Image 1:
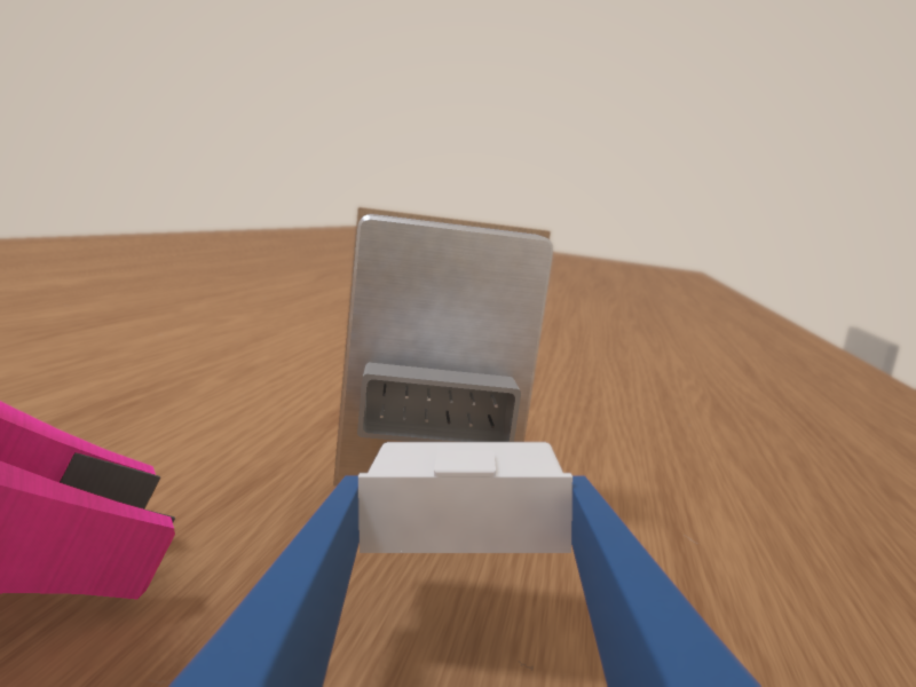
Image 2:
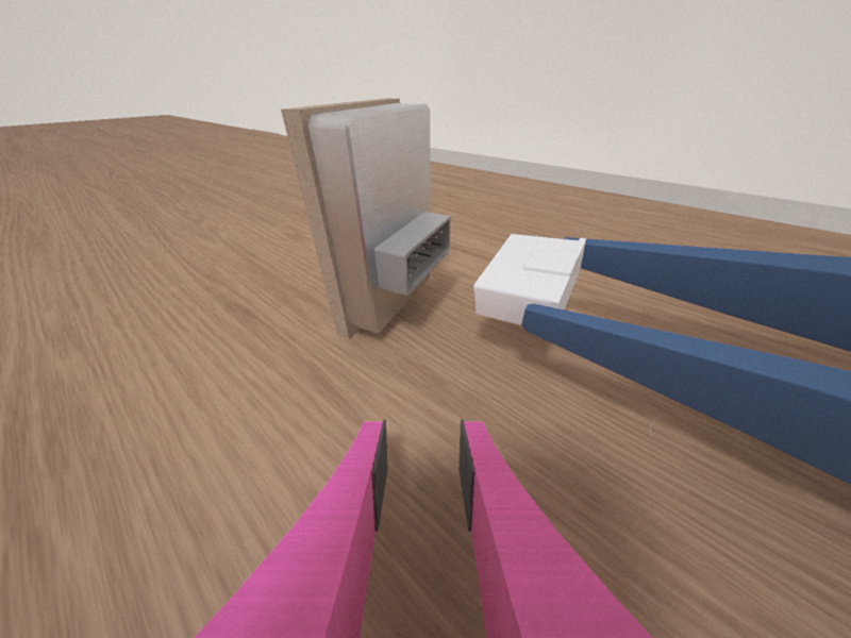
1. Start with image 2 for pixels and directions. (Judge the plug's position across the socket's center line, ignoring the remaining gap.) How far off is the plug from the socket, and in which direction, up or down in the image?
2.0 mm down
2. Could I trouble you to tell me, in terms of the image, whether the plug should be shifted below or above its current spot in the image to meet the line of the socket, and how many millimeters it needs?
Above, 2.0 mm
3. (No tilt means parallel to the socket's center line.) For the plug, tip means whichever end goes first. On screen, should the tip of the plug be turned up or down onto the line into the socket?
up
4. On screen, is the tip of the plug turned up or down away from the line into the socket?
down
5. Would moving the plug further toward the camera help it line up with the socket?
Yes
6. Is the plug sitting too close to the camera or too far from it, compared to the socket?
Too far
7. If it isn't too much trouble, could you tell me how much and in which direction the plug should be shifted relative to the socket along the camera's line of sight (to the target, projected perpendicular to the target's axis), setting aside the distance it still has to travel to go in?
7.9 mm toward the camera
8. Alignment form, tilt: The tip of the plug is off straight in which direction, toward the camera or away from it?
The tip is off straight by 8.1° away from the camera.
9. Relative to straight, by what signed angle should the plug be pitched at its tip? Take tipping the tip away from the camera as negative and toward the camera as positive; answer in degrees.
+8.1°
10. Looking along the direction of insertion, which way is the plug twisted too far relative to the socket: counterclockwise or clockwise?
counterclockwise
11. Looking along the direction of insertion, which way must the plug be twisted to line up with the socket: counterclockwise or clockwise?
clockwise
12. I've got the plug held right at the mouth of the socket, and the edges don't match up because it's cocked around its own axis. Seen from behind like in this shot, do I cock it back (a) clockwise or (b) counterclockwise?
a
